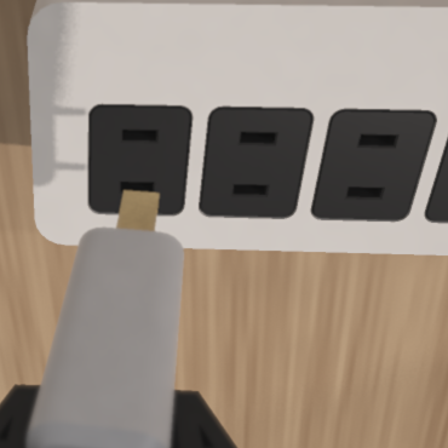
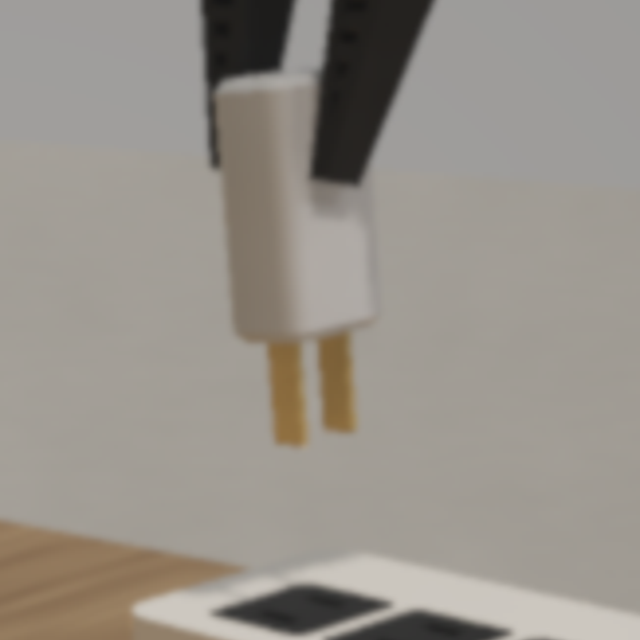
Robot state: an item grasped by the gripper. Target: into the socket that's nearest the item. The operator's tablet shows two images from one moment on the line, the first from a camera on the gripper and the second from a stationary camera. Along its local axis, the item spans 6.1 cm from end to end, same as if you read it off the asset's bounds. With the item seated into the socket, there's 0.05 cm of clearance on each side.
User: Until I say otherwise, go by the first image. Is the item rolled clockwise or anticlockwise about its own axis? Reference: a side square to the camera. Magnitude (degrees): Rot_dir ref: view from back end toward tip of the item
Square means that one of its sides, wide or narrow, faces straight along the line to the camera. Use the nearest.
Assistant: Anticlockwise, 5°
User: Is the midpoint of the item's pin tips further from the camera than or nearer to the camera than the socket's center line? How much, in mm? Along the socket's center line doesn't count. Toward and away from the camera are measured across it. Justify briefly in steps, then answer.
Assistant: The first image: tip at (139, 223), socket at (138, 162)
The second image: tip at (316, 438), socket at (301, 608)
Let g be the gap along the axis, d the offset away from the first image's camera, and s the offset to the right in the first image
s ≈ 0.0 mm
In the first image it looks 11.2 mm out along the axis: 0.48 g + 0.88 d = 11.2
In the second image it looks 29.1 mm out along the axis: 0.96 g - 0.23 d - 0.17 s = 29.1
Solving: g = 29.5 mm, d = -3.4 mm
Final answer: Nearer, 3.4 mm
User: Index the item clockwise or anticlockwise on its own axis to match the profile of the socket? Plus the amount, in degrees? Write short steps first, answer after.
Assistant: Across its tip, its midline runs from (122, 222) to (157, 225)
Matched to the socket, that would run from (122, 222) to (157, 225)
So it's rolled about 0°
Final answer: 0°
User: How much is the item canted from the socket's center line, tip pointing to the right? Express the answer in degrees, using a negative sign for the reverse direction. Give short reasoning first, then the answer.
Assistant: Tip at (139, 223)
50 mm back along its center line: (105, 432)
If it were straight, that would be at (145, 433)
The difference has a component of 39.9 px to the left
At about 7.65 px/mm, that's 39.9 / 7.65 = 5.2 mm
Its back end leans asin(5.2 / 50) = 6° that way, so its tip points to the right
Final answer: 6
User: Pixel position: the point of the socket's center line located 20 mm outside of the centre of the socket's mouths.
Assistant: (139, 211)
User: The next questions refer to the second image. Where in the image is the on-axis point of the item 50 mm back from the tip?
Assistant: (294, 142)
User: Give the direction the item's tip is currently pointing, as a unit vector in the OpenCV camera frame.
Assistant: [0.11, 0.96, 0.25]
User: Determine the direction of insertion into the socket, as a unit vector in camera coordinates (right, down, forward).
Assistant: [0.03, 0.95, 0.32]
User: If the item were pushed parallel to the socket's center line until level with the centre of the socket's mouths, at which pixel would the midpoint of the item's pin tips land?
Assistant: (313, 604)
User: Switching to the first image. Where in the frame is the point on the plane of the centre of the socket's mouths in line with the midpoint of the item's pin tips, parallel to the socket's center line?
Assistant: (137, 148)
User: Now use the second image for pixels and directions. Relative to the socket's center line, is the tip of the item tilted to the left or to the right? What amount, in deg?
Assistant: Right, 5°
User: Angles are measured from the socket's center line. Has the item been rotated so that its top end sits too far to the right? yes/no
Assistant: no
